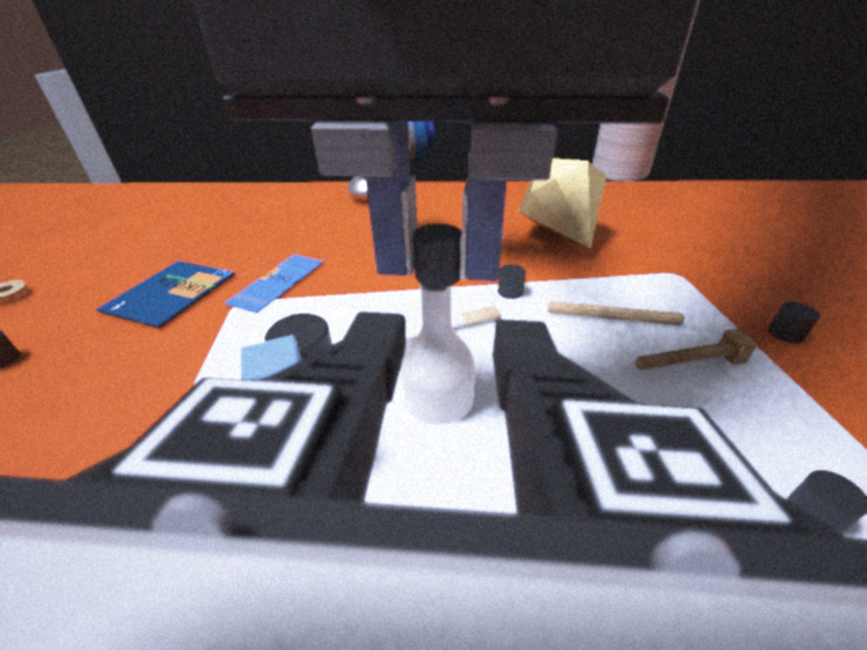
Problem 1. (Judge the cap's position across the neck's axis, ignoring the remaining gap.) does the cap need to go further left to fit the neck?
yes
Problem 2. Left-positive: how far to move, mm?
1.1 mm
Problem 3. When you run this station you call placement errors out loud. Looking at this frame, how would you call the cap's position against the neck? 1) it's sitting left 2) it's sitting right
2
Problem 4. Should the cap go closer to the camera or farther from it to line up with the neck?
Farther
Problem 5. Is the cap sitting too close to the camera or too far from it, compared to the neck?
Too close
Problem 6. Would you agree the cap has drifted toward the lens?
Yes
